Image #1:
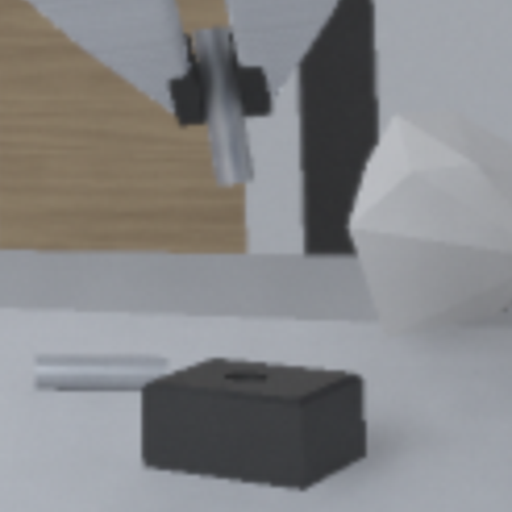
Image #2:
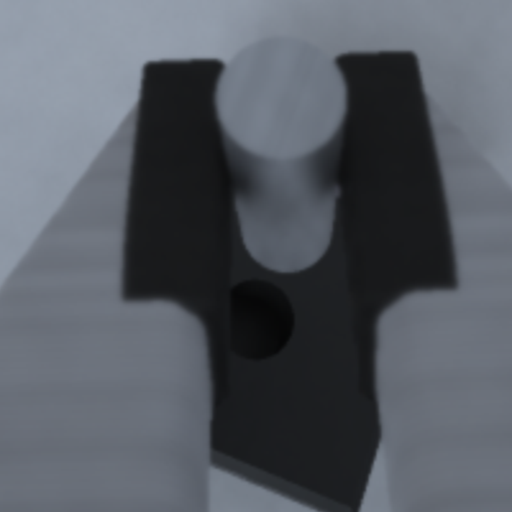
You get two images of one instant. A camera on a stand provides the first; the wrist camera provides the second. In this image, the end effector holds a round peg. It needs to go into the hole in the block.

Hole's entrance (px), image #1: [246, 376]
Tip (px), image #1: [235, 183]
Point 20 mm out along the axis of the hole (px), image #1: [243, 272]
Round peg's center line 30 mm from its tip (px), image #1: [211, 33]
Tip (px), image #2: [286, 226]
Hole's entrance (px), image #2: [255, 319]
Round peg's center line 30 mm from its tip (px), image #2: [281, 102]
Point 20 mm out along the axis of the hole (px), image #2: [276, 293]
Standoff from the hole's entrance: 37.0 mm
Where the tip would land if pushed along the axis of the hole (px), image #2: [246, 290]
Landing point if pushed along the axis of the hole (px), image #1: [241, 373]
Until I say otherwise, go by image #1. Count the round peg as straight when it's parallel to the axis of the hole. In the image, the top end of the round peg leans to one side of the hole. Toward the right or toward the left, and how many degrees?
Toward the left, 8°
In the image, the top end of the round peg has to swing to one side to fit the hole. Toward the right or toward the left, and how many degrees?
Toward the right, 8°
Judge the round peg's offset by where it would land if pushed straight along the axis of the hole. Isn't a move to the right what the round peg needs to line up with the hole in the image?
Yes
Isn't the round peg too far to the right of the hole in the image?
No
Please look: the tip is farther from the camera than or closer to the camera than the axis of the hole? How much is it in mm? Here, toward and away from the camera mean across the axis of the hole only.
Farther, 3.1 mm
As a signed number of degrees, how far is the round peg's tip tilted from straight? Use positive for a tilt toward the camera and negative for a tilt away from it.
+3°
